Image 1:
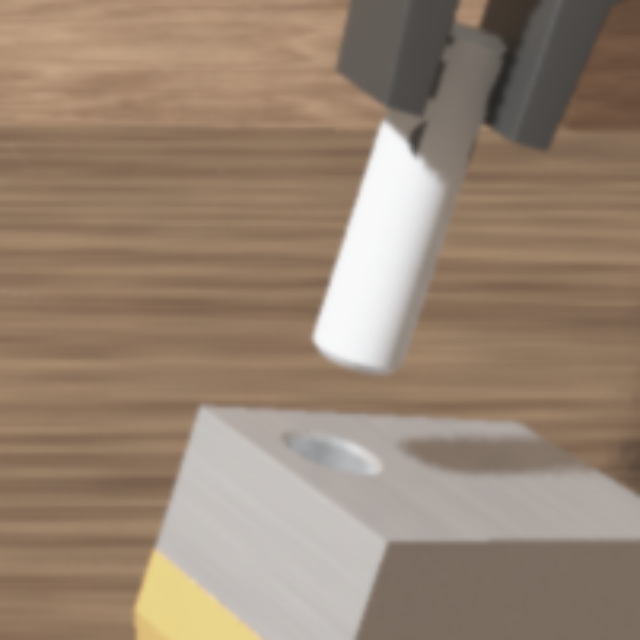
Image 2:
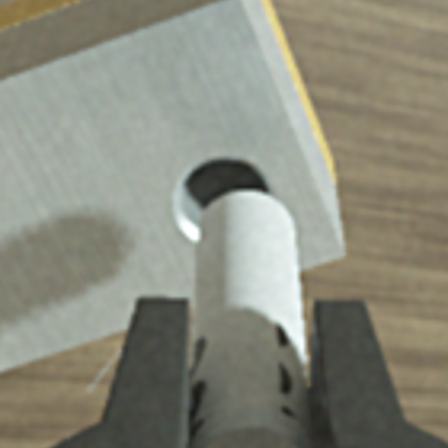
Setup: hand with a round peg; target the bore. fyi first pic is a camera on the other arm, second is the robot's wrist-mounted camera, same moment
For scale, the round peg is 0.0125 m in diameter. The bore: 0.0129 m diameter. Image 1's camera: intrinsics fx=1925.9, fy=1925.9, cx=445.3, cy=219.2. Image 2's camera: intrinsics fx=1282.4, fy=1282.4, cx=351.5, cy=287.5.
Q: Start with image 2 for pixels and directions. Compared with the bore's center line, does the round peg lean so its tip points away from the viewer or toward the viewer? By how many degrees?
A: 0°
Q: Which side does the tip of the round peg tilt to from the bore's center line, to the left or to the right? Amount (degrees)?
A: 0°
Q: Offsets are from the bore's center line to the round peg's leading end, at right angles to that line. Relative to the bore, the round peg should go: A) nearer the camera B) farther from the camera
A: B
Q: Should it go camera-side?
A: No.
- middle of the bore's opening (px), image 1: (332, 451)
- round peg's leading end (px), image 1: (355, 360)
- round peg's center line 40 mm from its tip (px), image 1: (446, 78)
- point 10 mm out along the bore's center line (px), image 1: (354, 385)
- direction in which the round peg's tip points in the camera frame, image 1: [-0.31, 0.94, 0.16]
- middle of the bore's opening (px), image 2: (224, 202)
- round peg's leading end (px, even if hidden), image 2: (245, 229)
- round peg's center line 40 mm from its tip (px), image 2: (249, 420)
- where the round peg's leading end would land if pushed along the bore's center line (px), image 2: (244, 177)
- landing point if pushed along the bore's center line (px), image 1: (322, 459)
